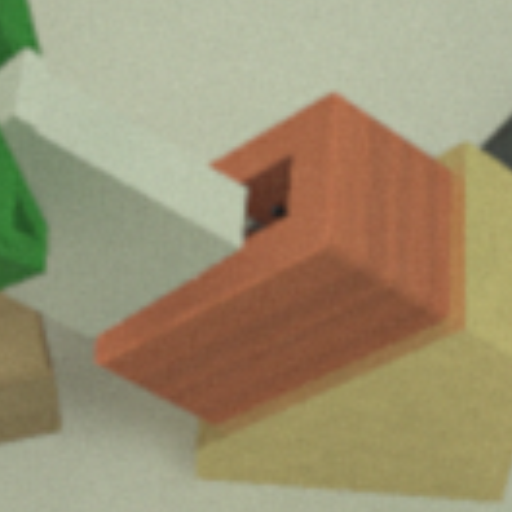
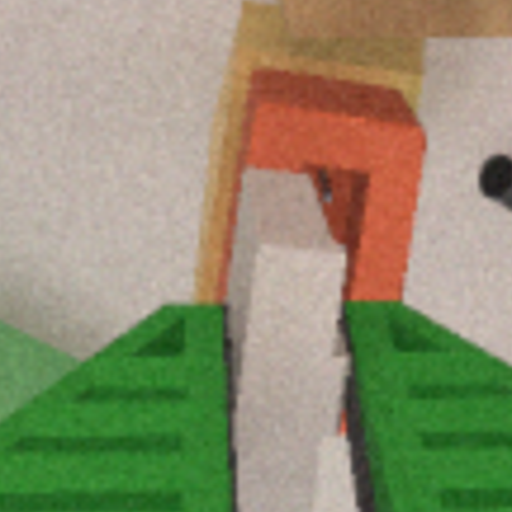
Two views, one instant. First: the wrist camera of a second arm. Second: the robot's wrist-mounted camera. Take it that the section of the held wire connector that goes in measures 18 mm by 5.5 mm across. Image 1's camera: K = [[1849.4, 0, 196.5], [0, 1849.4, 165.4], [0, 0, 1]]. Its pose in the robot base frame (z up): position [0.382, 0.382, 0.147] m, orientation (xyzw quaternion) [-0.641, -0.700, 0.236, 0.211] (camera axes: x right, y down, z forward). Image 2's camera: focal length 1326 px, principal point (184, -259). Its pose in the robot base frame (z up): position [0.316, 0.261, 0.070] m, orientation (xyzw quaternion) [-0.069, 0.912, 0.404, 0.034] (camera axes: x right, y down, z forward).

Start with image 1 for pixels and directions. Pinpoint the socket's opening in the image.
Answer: (209, 229)
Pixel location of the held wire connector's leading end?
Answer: (170, 267)
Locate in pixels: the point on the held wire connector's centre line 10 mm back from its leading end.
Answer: (66, 210)
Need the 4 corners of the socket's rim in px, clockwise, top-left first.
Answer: (138, 241), (292, 152), (288, 216), (130, 302)
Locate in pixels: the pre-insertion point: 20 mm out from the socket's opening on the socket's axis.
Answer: (10, 112)
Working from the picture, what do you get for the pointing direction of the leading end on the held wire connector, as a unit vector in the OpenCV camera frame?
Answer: [0.77, 0.45, 0.46]
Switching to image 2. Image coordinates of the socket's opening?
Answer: (319, 272)
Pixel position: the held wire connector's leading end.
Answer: (261, 276)
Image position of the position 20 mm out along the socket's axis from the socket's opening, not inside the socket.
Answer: (346, 386)
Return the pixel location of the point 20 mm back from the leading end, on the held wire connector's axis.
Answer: (281, 384)
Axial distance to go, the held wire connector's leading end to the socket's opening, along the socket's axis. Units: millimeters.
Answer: 3.3 mm
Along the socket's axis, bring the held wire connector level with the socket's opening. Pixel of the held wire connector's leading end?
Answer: (259, 261)
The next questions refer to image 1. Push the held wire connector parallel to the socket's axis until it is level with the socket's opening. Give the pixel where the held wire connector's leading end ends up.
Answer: (201, 285)
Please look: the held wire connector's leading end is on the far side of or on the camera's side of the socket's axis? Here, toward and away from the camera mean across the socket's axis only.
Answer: Camera's side
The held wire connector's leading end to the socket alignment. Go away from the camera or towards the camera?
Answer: Away
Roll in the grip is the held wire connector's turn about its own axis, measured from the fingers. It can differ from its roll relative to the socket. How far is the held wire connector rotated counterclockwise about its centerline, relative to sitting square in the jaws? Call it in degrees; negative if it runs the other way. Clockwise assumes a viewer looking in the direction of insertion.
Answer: -9
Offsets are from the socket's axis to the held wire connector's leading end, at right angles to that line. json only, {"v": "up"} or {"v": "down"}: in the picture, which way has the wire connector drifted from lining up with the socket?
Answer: {"v": "down"}
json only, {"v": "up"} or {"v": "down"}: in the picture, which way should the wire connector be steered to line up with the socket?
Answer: {"v": "up"}
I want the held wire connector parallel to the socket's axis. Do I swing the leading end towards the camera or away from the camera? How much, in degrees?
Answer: Away, 2°
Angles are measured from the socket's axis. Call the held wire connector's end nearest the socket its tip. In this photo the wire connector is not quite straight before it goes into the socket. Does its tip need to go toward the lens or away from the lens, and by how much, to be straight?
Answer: Away from the lens, 2°
